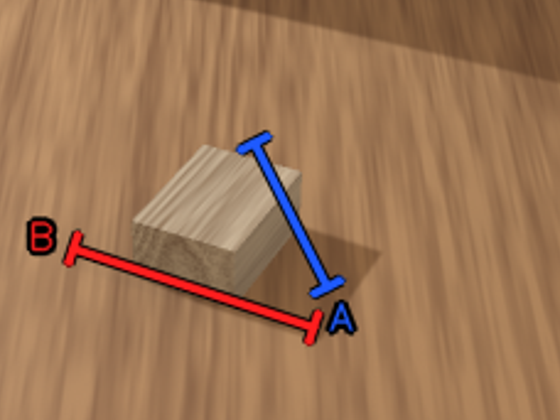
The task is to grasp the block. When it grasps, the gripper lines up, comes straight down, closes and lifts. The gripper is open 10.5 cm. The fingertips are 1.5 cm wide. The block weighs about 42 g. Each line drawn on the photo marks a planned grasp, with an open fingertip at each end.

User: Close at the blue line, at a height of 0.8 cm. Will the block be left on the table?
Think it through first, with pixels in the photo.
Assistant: Open fingertips: [254, 143] and [327, 287]
Way in: clear.
The fingers overlap it by 1.8 cm from their tips.
They meet a corner or a slope.
That's too steep for friction to hold.
Answer: Yes
